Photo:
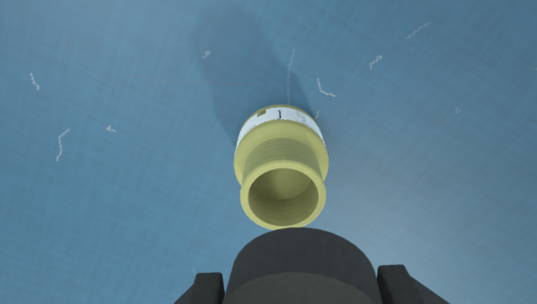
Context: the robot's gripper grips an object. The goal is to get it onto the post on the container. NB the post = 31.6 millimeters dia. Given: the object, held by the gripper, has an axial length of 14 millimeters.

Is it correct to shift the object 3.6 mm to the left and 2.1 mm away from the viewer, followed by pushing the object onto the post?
No. Swing the object's rear end 6° to the right, pivoting on its leading end. Then make that move, and push it straight on.
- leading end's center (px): [302, 283]
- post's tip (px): [283, 198]
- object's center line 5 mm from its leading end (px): [301, 300]
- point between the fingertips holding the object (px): [299, 286]
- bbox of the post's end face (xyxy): [241, 162, 324, 230]
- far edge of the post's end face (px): [285, 230]
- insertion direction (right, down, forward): [0.01, -0.46, 0.89]
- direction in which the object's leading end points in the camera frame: [0.11, -0.44, 0.89]
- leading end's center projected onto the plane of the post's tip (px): [292, 193]
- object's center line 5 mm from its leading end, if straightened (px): [303, 300]
